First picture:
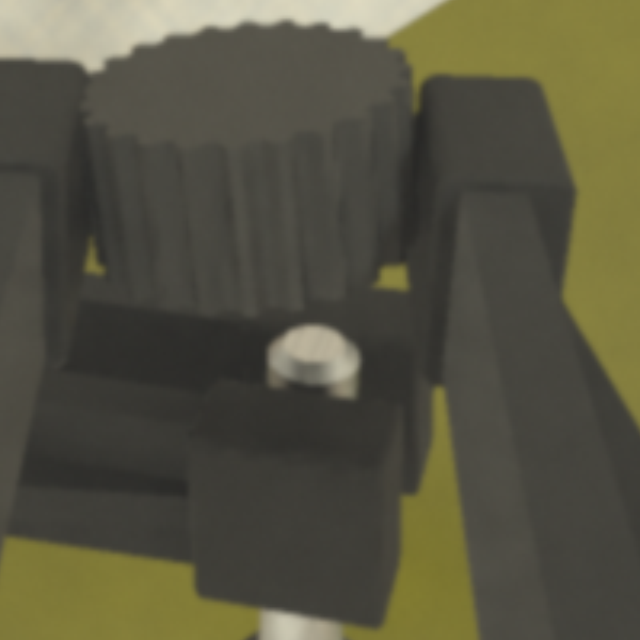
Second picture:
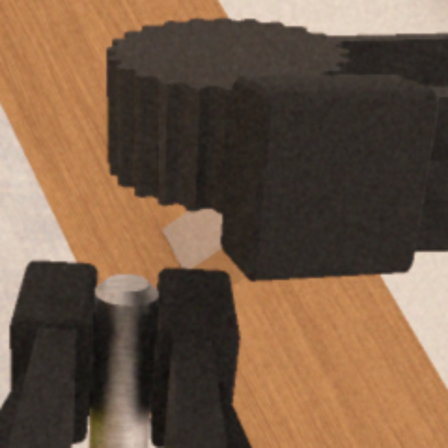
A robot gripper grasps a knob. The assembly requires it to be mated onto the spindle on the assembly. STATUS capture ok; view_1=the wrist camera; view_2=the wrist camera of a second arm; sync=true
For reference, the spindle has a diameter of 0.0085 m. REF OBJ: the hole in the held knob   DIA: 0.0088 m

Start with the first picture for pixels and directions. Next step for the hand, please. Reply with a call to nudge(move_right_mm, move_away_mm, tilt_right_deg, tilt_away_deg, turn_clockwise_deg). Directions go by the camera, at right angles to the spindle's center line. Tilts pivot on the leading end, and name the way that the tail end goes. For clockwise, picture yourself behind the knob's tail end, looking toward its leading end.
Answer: nudge(5.4, 9.5, 7, -4, 0)
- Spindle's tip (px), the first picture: (314,343)
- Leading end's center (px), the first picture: (257,233)
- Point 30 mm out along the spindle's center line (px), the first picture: (327,53)
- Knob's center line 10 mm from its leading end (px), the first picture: (245,124)
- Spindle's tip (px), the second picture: (127,282)
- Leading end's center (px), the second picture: (220,163)
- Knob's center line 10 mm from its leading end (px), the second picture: (224,83)
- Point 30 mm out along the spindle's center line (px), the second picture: (140,51)
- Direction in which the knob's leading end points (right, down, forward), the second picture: [0.02, 0.86, 0.51]
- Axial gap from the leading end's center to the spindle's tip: 17.7 mm
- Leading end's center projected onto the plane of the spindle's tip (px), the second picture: (208,296)
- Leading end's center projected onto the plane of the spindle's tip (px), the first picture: (252,404)
